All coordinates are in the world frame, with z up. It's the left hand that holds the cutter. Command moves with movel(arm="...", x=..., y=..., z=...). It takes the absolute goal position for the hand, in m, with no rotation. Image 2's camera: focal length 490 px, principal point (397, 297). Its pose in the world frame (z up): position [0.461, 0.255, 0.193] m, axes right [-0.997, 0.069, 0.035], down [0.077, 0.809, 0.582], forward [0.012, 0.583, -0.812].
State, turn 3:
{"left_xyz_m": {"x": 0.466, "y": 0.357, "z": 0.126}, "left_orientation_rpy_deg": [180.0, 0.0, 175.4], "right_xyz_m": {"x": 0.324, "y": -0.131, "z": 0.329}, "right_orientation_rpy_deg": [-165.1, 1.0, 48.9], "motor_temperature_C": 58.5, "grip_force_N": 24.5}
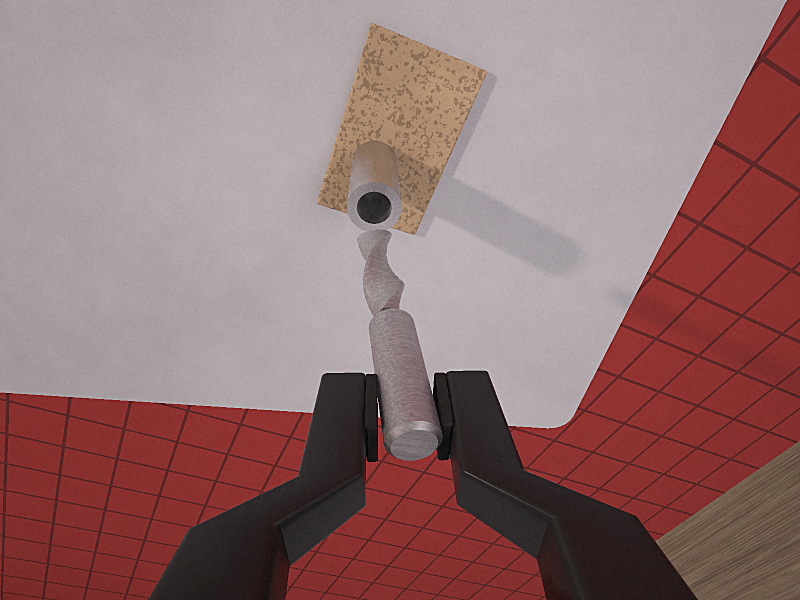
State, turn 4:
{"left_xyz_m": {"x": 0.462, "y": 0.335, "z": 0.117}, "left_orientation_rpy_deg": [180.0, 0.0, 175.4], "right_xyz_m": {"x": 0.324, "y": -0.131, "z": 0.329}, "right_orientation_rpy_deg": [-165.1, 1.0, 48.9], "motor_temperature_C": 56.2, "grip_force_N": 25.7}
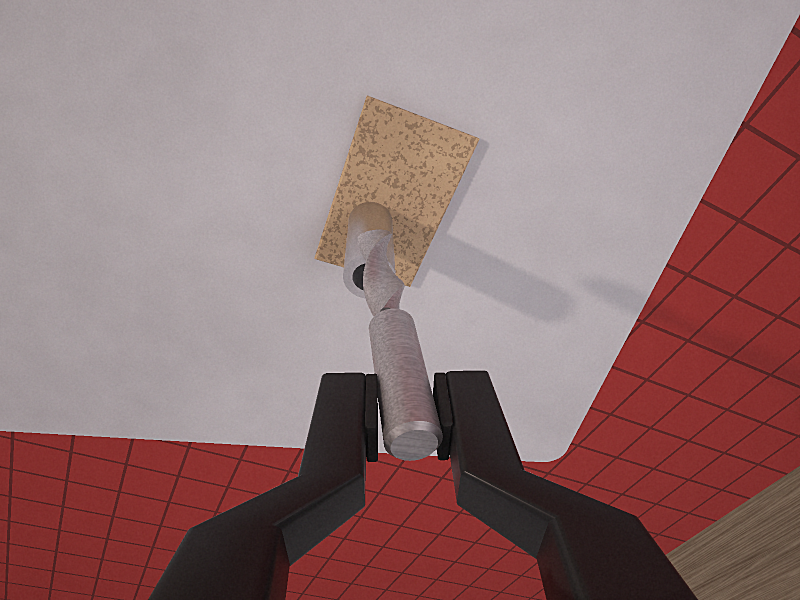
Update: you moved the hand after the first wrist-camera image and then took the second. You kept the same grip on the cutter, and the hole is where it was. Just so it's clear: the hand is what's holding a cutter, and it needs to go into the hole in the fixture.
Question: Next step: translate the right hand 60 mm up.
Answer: movel(arm="right", x=0.324, y=-0.131, z=0.389)

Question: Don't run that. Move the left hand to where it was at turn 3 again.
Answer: movel(arm="left", x=0.466, y=0.357, z=0.126)
